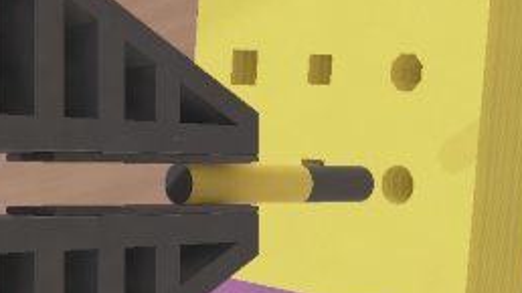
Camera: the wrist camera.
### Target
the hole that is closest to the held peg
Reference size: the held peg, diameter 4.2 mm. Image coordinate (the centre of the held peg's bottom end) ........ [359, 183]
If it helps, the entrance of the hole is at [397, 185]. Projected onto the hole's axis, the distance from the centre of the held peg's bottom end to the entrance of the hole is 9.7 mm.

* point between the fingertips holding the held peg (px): [231, 183]
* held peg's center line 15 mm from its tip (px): [271, 183]
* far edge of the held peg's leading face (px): [345, 183]
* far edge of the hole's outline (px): [381, 185]
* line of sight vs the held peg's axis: 39°
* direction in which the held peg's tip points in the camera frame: [0.75, 0.00, 0.66]
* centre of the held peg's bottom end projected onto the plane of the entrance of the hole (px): [410, 183]
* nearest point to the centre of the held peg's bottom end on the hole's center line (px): [346, 185]
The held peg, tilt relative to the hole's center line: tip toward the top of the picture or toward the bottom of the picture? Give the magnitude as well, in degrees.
0°
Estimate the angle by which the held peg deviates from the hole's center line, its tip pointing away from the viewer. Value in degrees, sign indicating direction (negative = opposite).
0
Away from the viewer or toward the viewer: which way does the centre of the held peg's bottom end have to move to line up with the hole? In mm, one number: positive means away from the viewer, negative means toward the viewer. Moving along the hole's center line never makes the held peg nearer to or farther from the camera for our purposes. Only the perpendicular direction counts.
2.0
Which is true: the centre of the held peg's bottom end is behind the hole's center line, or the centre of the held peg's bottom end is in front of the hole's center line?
in front
